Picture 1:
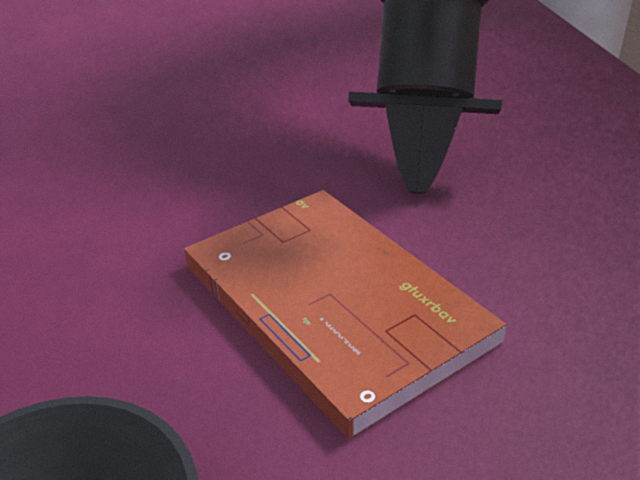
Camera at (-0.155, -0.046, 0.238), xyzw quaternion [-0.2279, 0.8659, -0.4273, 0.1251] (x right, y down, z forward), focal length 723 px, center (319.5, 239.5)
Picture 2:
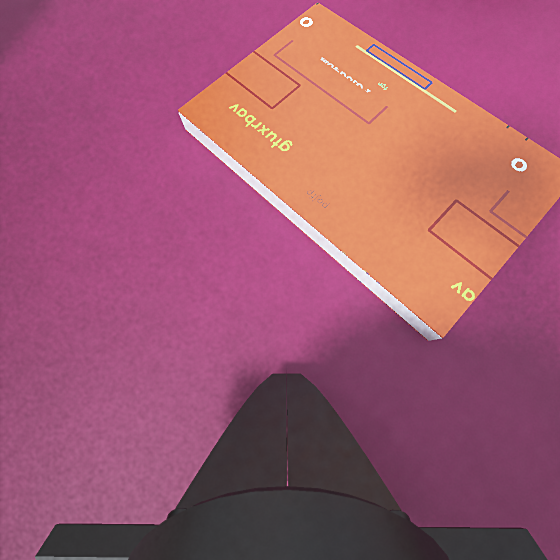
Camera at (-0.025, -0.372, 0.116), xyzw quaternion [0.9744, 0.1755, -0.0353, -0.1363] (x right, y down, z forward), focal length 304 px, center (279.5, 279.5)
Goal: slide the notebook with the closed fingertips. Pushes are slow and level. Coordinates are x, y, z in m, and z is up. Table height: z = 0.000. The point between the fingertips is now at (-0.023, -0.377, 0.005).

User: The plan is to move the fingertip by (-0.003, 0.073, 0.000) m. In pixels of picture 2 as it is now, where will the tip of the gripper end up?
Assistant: (341, 202)

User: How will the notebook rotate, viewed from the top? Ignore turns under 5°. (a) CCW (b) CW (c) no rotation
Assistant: c
